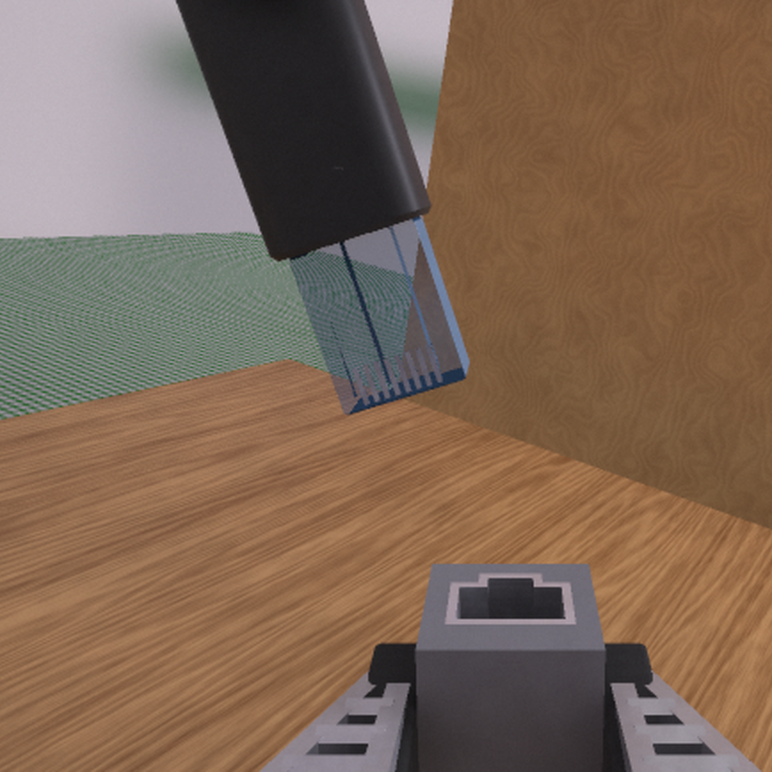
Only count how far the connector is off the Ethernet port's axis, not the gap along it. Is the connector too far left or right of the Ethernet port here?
left

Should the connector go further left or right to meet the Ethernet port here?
right

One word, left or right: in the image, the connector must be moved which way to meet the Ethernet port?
right

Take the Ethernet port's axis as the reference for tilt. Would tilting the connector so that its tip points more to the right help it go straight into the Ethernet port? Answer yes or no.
no

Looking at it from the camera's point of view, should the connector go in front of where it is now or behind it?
behind

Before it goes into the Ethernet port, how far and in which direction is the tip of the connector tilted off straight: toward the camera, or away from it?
2.5° toward the camera
